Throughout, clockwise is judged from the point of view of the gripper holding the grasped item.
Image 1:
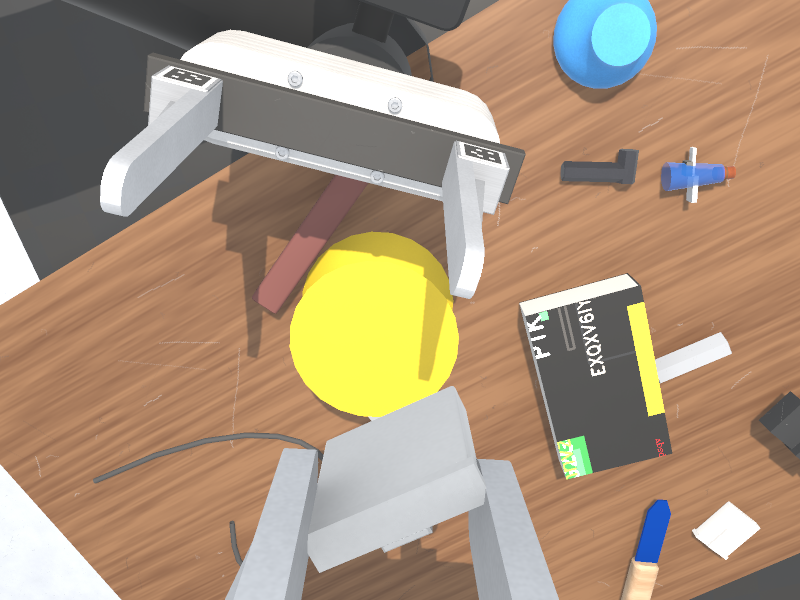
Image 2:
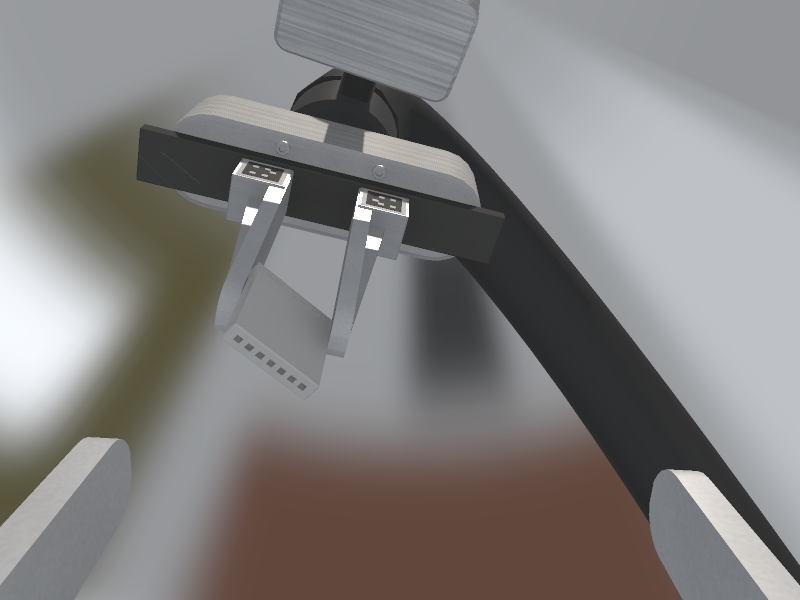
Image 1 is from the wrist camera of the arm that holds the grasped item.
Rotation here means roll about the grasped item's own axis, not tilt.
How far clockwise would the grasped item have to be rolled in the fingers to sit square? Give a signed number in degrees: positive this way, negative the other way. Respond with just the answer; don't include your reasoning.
30
